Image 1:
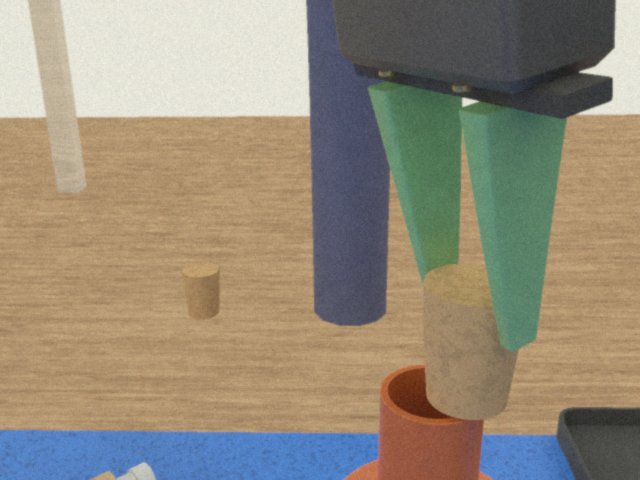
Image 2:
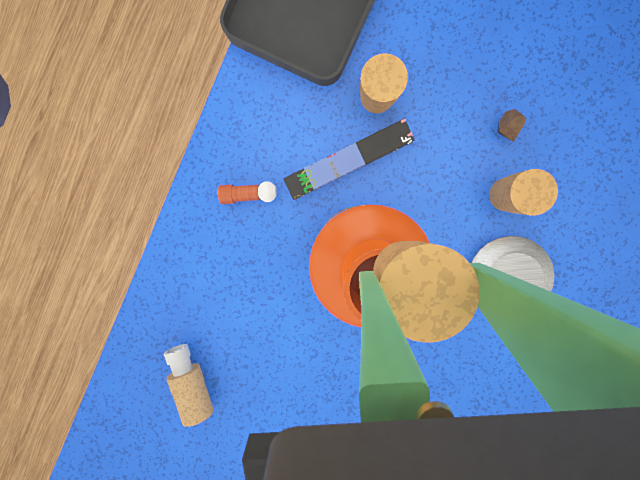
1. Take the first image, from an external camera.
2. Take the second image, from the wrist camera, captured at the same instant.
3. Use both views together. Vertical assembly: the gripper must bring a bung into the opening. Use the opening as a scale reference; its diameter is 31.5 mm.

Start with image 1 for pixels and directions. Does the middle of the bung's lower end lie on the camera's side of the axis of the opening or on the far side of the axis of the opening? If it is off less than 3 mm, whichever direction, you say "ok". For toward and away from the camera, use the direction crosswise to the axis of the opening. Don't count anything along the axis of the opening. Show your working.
Image 1: leading end at (466, 395), opening at (432, 392)
Image 2: leading end at (404, 271), opening at (384, 288)
Let g be the gap along the axis, d the offset away from image 1's camera, and s the offset to the right in image 1
s ≈ 11.7 mm
In image 1 it looks -0.2 mm out along the axis: 0.83 g + 0.55 d - 0.02 s = -0.2
In image 2 it looks -2.2 mm out along the axis: 0.25 g - 0.89 d - 0.38 s = -2.2
Solving: g = 1.4 mm, d = -2.1 mm
So: ok
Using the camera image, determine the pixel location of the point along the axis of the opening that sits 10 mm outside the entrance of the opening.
(433, 367)
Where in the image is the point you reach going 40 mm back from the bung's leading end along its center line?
(474, 290)
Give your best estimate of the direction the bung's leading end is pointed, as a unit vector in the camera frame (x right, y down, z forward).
[0.01, 0.93, 0.36]
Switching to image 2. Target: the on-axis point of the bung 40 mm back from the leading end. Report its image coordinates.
(426, 292)
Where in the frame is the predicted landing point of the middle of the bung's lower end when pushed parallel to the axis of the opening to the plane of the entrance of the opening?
(403, 270)
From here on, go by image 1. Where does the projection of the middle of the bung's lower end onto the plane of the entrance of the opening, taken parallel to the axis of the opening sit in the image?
(466, 399)
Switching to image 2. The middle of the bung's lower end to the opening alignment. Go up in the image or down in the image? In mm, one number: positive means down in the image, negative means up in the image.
8.3
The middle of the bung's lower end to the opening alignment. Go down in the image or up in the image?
down
